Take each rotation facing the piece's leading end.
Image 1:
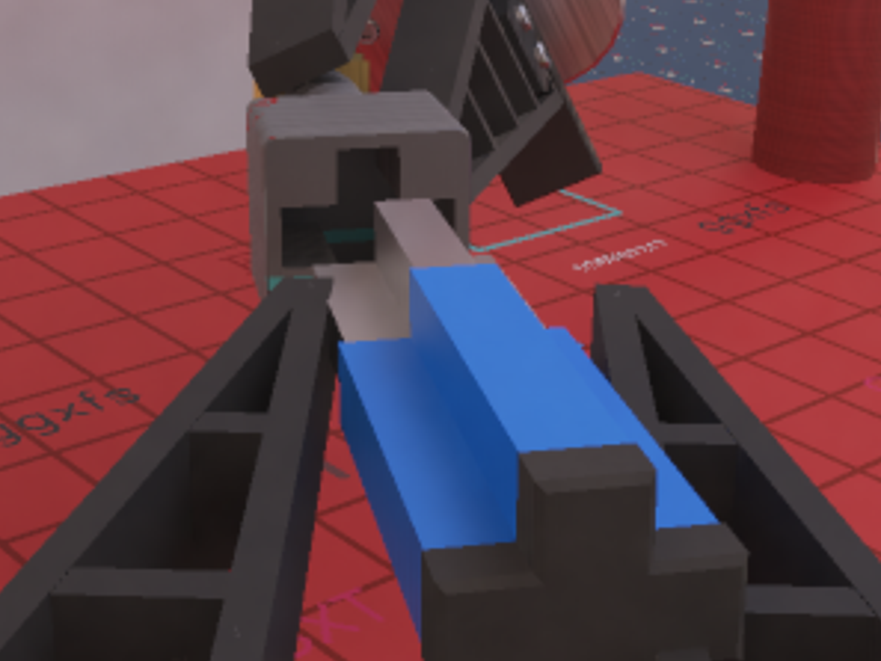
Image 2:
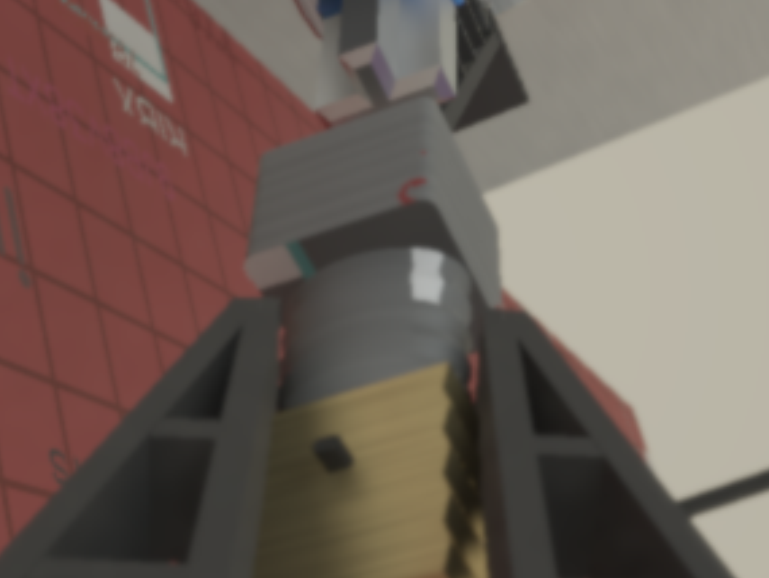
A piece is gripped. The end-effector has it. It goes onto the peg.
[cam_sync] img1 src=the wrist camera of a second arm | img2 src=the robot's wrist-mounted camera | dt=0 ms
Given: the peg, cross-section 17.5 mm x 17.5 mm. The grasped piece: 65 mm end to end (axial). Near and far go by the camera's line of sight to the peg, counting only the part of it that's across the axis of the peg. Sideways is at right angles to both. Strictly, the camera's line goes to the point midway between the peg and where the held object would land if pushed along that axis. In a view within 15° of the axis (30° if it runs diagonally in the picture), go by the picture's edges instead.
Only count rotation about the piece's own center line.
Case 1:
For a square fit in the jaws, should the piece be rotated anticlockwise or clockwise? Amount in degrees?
26.1 deg anticlockwise
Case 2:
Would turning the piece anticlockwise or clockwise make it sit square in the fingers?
Anticlockwise
